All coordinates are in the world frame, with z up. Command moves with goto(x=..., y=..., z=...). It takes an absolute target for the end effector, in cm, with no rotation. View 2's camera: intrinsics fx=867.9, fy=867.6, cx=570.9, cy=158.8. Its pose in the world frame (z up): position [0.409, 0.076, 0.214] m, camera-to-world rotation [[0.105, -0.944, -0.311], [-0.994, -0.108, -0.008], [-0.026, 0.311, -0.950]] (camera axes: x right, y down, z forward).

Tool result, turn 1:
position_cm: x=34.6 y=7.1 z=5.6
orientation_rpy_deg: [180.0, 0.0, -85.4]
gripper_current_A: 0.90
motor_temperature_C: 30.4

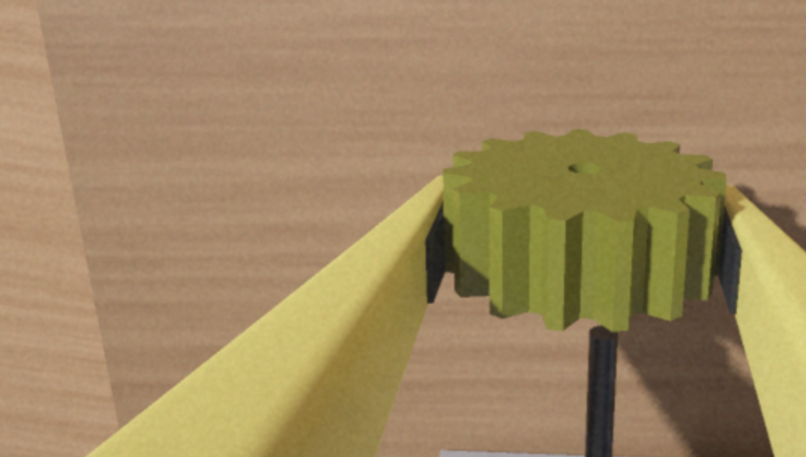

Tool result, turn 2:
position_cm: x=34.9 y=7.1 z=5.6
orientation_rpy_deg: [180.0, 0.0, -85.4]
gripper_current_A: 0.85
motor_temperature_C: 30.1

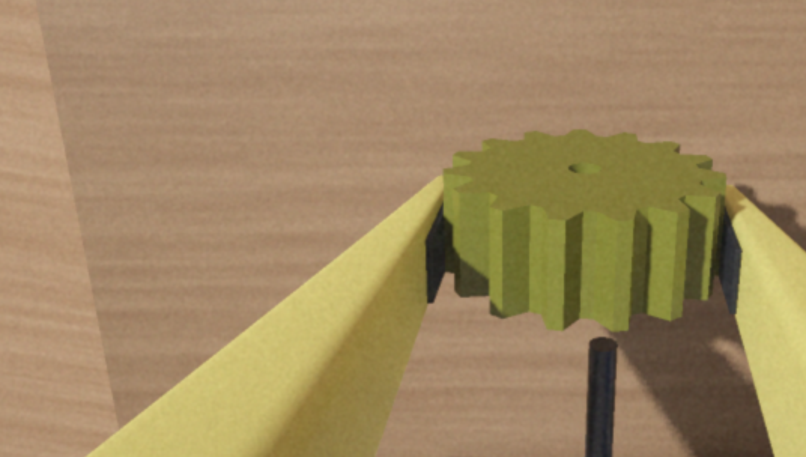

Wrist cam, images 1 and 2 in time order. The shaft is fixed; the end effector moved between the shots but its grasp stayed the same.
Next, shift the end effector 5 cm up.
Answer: goto(x=34.9, y=7.1, z=10.6)
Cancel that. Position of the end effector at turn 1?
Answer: x=34.6 y=7.1 z=5.6
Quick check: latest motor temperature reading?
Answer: 30.1 C
